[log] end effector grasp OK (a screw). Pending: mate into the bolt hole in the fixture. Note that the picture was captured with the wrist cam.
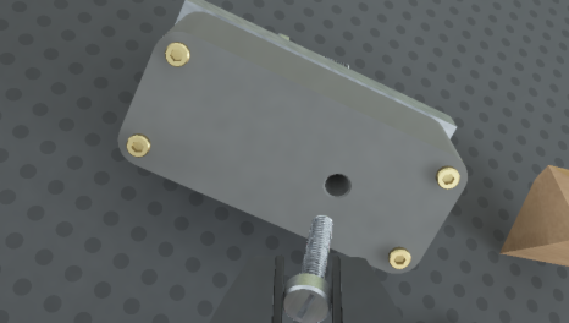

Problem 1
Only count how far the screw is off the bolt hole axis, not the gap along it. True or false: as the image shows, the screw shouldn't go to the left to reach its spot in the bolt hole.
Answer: True

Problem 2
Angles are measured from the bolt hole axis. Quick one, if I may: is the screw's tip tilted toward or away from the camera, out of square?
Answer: Toward

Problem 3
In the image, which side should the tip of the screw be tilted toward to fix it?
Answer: Left

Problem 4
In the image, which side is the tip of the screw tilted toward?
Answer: Right

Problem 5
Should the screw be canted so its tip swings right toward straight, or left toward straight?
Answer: Left

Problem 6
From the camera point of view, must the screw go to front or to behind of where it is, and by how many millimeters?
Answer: To front, 1.9 mm
